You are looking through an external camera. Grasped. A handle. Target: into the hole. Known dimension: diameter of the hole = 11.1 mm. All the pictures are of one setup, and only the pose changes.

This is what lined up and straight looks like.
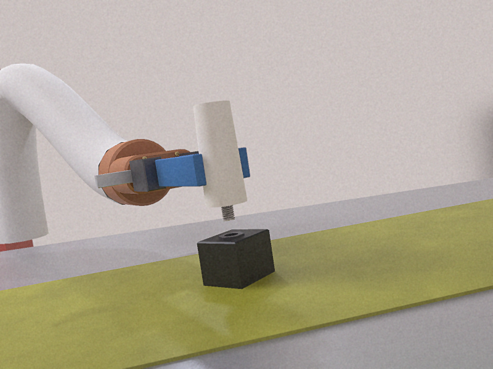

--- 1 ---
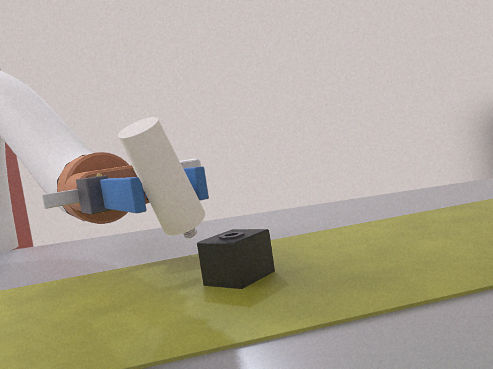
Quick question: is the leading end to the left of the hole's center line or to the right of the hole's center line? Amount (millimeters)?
29.9 mm left
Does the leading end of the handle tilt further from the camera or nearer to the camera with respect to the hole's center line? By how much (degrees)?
22.3° further
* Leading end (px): (191, 234)
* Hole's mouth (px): (231, 234)

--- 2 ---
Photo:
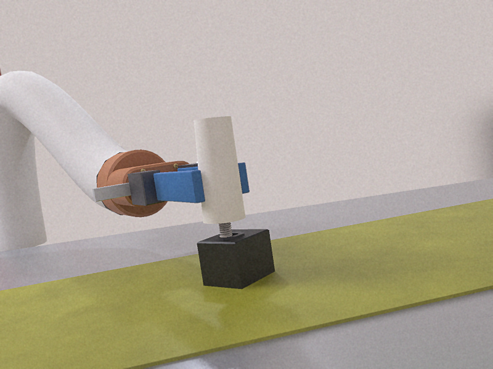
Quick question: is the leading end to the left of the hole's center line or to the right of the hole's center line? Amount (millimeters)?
4.0 mm left
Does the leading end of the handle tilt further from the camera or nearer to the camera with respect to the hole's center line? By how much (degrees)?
0.4° further
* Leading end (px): (226, 236)
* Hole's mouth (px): (231, 234)

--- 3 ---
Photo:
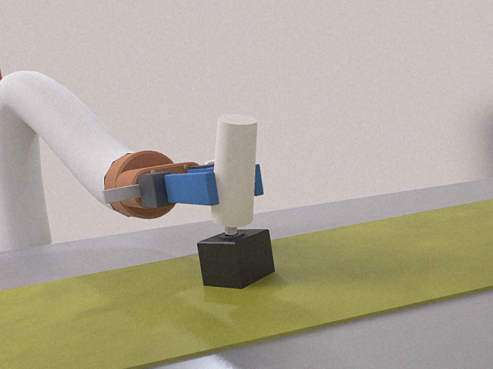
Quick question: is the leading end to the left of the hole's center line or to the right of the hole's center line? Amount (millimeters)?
0.1 mm left
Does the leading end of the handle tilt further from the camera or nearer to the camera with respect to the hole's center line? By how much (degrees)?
18.2° further
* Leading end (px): (230, 232)
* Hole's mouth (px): (231, 234)

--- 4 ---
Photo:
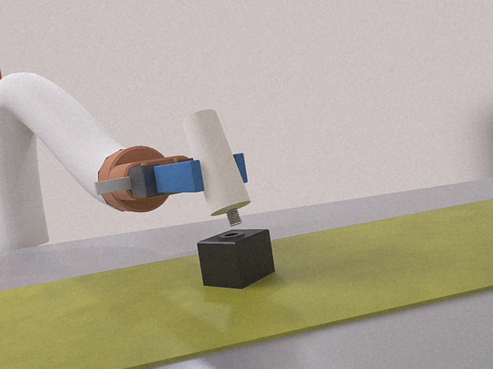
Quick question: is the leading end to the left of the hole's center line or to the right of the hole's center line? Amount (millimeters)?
5.0 mm right
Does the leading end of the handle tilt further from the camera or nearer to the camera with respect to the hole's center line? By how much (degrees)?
15.8° nearer
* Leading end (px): (236, 224)
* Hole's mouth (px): (231, 234)

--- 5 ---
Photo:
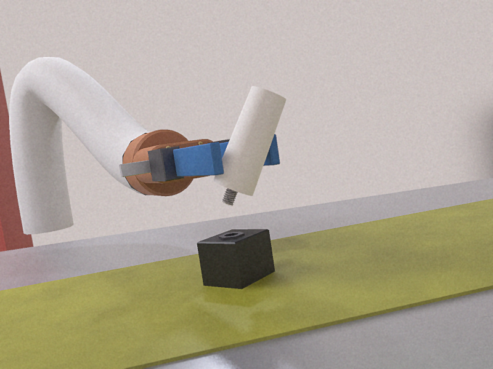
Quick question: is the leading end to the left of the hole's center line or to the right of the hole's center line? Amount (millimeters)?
0.3 mm right
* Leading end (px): (227, 203)
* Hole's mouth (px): (231, 234)

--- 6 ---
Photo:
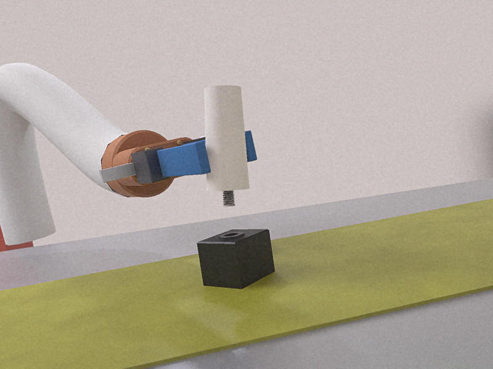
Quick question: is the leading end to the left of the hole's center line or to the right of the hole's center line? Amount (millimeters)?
1.6 mm right
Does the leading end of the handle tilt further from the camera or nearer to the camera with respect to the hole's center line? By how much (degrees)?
2.2° nearer
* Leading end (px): (229, 206)
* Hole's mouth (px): (231, 234)

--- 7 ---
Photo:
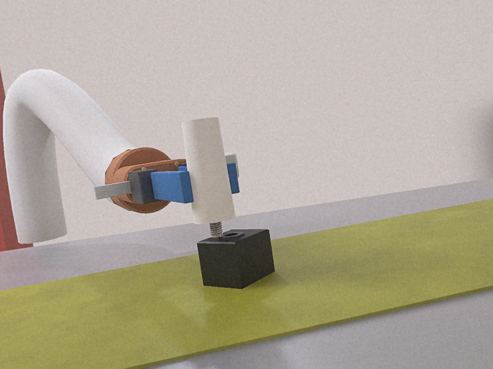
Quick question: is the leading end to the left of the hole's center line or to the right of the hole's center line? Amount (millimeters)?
10.9 mm left
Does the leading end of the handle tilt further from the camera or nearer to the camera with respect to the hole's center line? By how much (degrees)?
0.9° nearer
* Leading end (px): (217, 236)
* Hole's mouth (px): (231, 234)
